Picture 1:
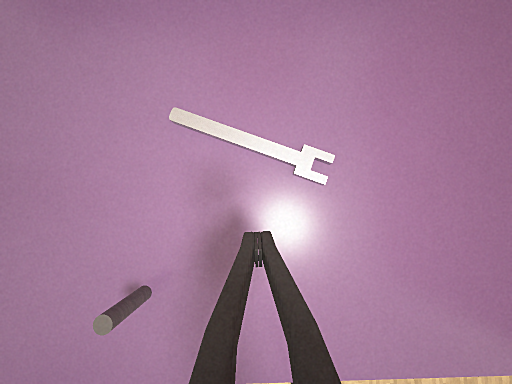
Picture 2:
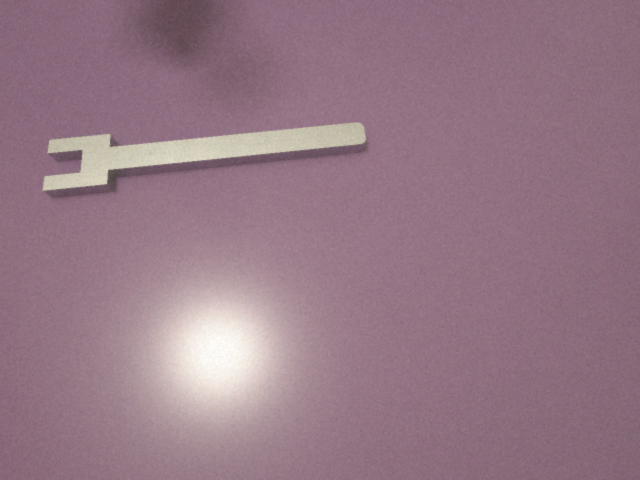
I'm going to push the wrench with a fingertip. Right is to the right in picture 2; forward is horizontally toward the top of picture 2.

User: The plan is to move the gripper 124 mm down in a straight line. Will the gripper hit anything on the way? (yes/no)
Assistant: no
